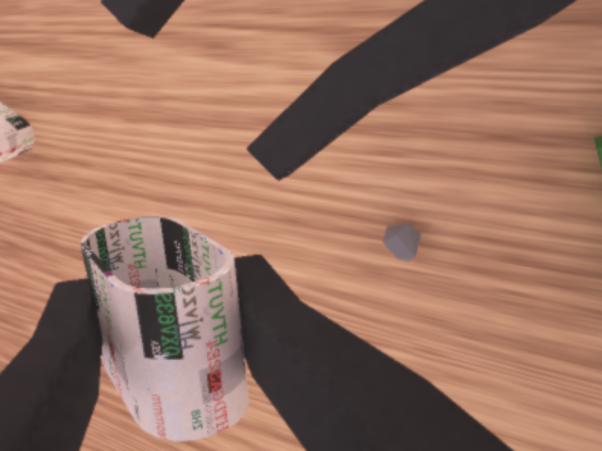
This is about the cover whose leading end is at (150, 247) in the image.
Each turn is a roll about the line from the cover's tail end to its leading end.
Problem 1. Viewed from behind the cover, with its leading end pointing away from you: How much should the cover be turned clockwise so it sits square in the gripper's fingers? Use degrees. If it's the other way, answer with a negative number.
-19
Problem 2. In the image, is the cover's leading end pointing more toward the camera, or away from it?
toward
